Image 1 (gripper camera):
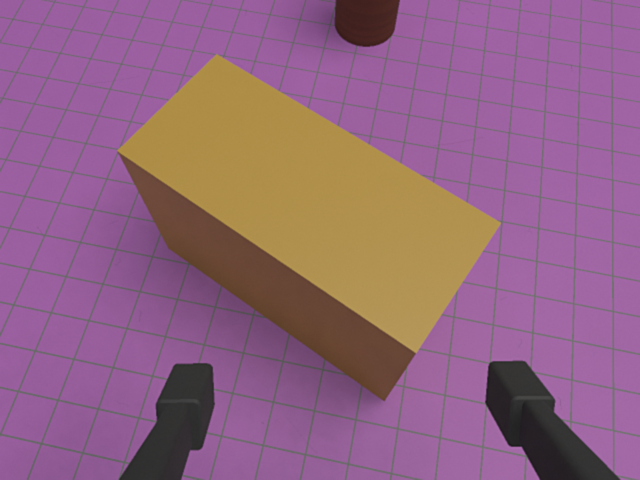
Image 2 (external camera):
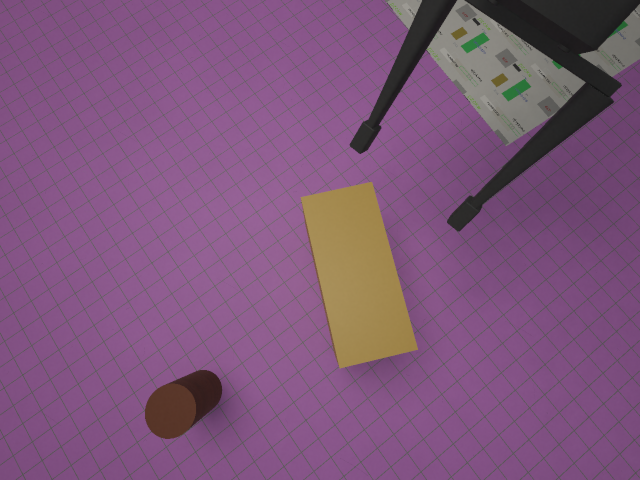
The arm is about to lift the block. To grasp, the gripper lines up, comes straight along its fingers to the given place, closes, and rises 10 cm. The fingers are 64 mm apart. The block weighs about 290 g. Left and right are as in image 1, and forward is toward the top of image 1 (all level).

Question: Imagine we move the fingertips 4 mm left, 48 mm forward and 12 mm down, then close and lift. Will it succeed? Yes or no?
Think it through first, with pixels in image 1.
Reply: Open fingertips: (219, 226) and (442, 225)
Their height above the table: 65 mm
Way in: a finger hits the block at (454, 253).
Answer: No
